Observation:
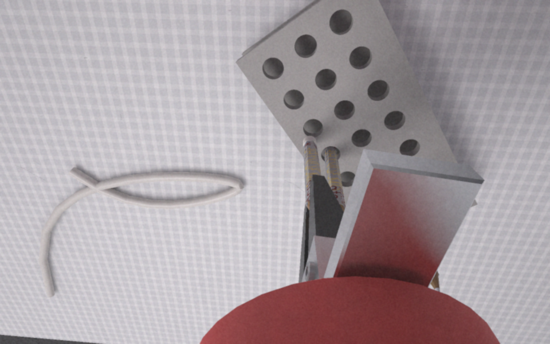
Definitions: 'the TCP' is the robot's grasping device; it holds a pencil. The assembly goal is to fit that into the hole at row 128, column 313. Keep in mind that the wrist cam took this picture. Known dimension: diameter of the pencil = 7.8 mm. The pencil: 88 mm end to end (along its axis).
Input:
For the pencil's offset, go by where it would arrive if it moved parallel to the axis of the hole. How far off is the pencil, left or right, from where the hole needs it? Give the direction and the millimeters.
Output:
2.3 mm left
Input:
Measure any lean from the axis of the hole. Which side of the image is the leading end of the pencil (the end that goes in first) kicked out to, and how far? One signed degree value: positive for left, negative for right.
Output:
2°
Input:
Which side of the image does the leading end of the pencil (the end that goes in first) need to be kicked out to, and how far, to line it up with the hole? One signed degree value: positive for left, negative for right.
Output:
-2°
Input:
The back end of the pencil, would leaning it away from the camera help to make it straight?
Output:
Yes
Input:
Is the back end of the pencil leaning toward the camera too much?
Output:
Yes
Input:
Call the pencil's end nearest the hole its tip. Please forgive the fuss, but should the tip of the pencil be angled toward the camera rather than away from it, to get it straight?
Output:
Yes
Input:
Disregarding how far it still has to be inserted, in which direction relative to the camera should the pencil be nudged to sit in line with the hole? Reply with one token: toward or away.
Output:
toward
